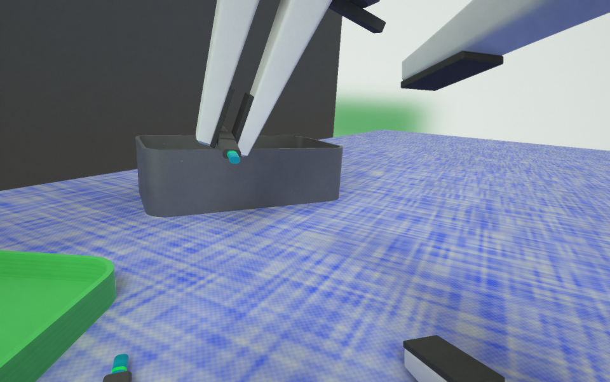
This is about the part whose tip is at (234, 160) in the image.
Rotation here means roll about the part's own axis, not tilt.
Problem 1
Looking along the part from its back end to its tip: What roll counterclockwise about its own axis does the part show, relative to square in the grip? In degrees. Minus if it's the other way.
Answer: -14.1

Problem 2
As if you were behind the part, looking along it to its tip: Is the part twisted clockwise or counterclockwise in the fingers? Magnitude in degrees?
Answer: clockwise, 14.1°

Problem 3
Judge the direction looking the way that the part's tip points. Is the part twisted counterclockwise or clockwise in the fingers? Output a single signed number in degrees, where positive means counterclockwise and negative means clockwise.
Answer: -14.1

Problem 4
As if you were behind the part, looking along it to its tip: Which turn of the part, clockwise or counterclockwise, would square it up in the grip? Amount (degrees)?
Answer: counterclockwise, 14.1°
